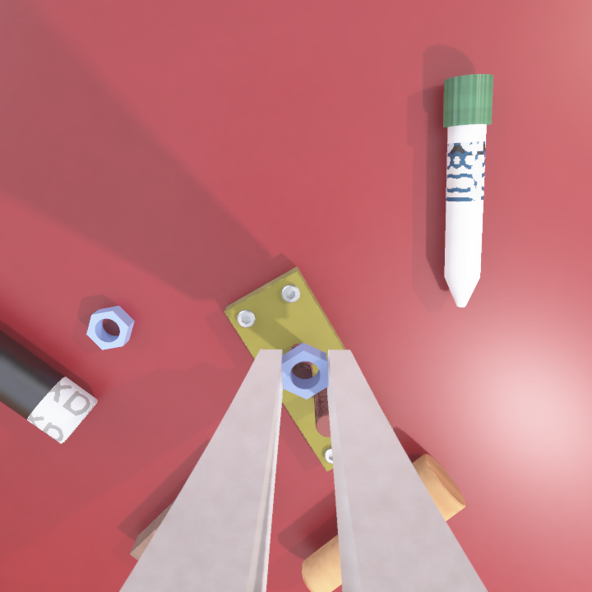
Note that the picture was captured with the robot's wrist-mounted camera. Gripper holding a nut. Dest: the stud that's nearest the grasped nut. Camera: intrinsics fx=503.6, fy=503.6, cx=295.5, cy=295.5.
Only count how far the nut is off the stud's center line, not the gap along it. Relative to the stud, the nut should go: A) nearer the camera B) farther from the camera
B
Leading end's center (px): (304, 365)
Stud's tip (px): (300, 380)
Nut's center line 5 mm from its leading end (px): (305, 372)
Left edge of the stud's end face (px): (287, 380)
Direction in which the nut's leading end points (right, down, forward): [0.00, -0.26, 0.97]
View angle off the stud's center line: 24.2 degrees
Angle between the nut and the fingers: 1.7 degrees
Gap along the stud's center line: 1.2 mm
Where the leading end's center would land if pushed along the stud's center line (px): (304, 364)
